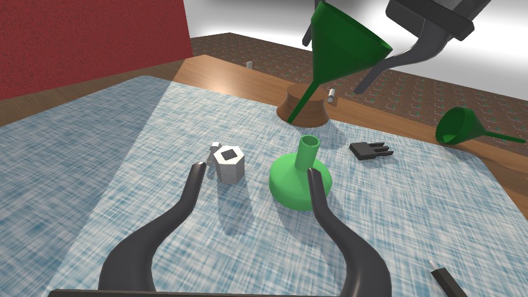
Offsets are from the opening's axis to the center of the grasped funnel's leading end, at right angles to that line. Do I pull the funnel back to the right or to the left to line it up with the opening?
right
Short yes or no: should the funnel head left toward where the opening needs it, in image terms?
No
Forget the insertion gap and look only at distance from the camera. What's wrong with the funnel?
Too far from the camera.
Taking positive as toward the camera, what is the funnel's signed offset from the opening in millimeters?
-18 mm
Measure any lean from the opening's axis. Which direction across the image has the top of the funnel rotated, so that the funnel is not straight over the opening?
Right
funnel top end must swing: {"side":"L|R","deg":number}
{"side":"L","deg":22}
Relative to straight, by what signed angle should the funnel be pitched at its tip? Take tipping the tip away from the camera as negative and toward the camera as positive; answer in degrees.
+2°
